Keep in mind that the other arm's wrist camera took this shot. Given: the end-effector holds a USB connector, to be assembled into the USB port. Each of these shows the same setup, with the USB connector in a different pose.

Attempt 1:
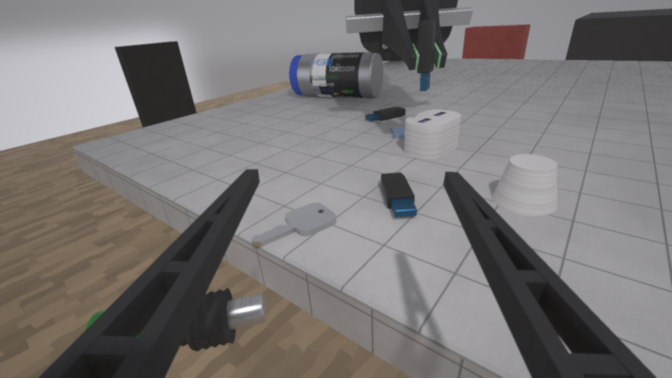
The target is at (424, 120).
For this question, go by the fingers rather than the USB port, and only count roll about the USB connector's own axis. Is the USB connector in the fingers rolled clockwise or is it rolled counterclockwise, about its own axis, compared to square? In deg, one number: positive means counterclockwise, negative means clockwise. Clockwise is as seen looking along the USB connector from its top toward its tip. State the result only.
-28

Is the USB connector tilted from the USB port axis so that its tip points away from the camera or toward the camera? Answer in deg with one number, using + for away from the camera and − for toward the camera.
-2

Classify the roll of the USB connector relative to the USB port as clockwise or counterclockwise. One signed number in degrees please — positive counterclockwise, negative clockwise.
20

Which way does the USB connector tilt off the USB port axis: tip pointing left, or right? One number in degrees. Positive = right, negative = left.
1

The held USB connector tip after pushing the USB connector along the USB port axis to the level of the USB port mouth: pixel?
(422, 122)

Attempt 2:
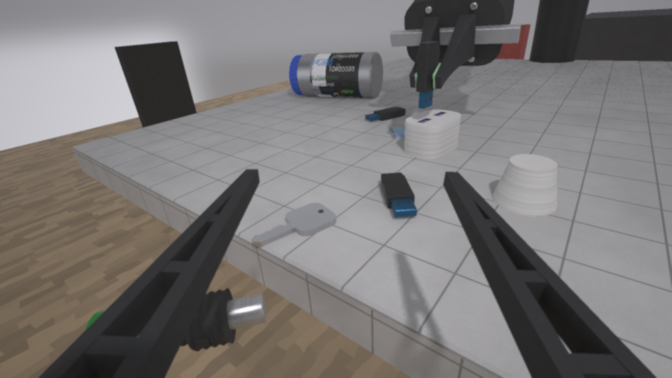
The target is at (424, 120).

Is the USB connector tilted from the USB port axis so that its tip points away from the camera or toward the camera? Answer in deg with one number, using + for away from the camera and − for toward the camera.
0

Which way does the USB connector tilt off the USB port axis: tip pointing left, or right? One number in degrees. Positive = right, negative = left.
0

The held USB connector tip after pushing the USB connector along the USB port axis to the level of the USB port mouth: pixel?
(424, 120)

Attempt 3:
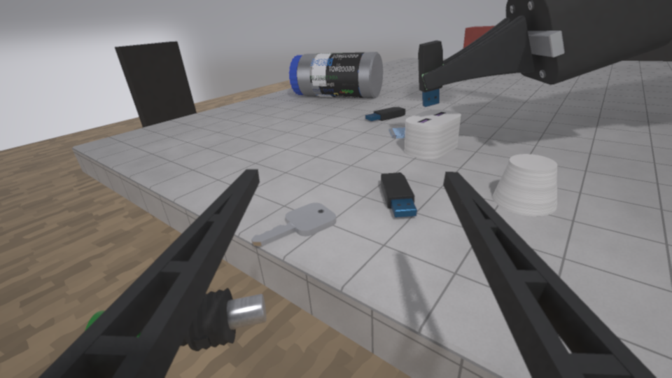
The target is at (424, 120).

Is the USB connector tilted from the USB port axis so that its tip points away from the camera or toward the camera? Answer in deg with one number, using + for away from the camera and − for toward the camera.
7

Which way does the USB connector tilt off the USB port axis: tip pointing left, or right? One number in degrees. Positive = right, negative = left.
4

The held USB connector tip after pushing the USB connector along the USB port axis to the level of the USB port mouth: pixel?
(429, 118)

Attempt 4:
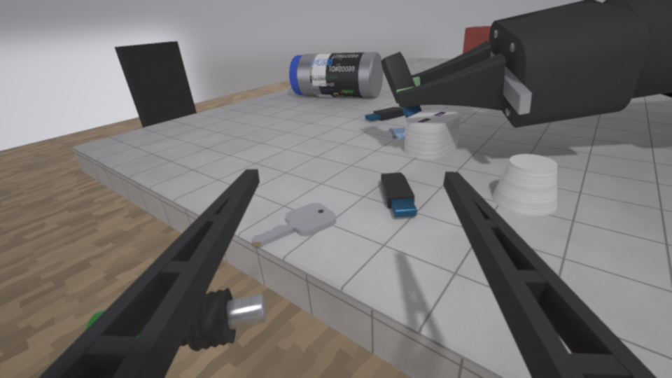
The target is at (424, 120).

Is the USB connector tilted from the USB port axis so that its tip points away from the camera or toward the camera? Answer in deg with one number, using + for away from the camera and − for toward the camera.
-15

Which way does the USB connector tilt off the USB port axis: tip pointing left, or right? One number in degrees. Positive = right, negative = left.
25

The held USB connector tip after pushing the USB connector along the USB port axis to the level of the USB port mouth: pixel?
(413, 125)

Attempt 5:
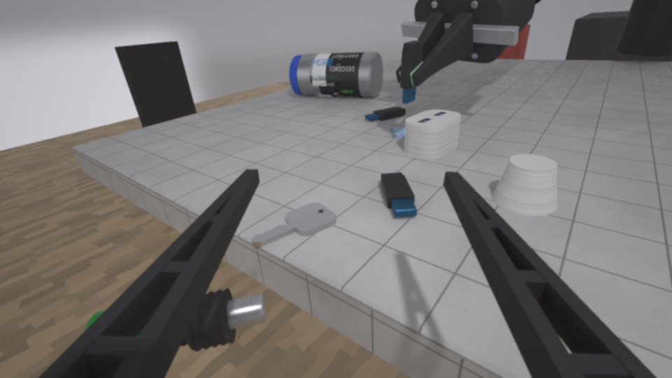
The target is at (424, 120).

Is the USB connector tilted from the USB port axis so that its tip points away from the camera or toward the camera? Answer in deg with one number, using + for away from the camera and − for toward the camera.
5

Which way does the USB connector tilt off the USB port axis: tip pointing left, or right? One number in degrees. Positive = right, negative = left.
-2

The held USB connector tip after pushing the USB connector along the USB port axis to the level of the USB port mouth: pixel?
(408, 114)

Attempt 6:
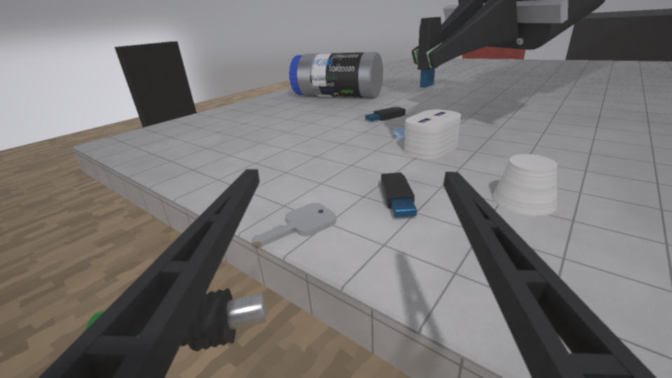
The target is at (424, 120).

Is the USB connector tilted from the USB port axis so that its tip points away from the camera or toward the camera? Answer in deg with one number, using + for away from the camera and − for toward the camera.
0

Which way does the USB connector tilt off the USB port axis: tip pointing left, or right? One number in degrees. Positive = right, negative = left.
0

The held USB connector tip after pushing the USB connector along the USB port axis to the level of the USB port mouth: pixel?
(424, 120)
